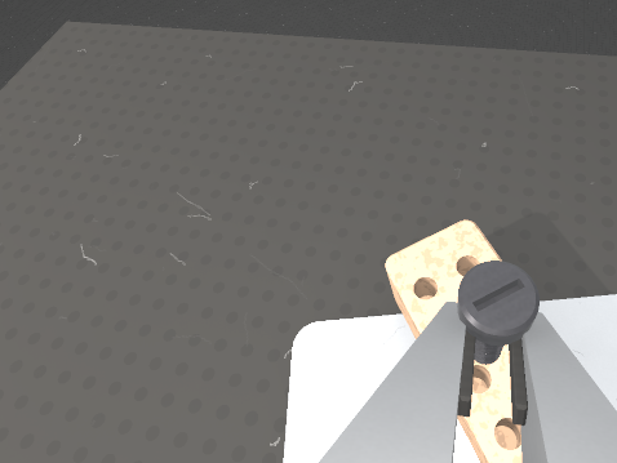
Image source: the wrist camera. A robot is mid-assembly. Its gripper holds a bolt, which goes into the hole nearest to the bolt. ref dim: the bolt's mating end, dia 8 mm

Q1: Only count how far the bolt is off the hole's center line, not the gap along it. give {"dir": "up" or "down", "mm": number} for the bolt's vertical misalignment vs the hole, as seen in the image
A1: {"dir": "down", "mm": 2.2}
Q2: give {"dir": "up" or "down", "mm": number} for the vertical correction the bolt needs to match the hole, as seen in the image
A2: {"dir": "up", "mm": 2.2}
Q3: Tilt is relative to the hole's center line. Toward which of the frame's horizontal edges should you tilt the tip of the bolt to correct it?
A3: Toward the top edge
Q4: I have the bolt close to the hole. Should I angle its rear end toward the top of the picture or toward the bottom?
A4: Bottom
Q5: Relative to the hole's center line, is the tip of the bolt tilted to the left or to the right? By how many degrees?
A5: left, 1°
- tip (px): (484, 349)
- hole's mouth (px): (477, 379)
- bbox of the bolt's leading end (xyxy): [469, 333, 500, 364]
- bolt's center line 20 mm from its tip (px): (492, 319)
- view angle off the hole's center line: 12°
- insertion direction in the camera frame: [0.08, 0.54, 0.84]
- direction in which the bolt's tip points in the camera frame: [0.05, 0.57, 0.82]
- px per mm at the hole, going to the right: 3.0
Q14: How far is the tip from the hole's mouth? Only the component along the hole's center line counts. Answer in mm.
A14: Can't tell exactly from nearly end-on: about 41 to 58 mm. A look from the side would settle it.
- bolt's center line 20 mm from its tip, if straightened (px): (490, 322)
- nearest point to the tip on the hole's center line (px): (485, 340)
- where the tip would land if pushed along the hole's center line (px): (477, 386)
